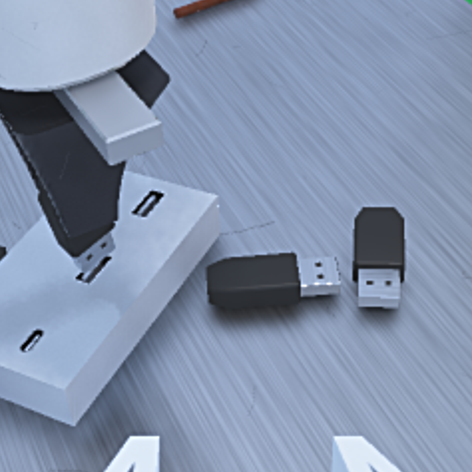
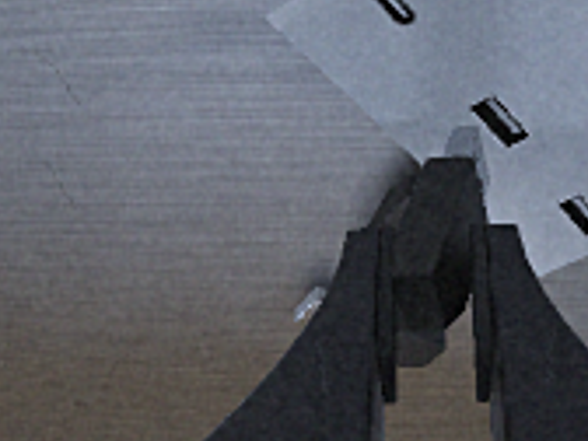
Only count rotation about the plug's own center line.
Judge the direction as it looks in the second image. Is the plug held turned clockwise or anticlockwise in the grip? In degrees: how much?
anticlockwise, 12.1°
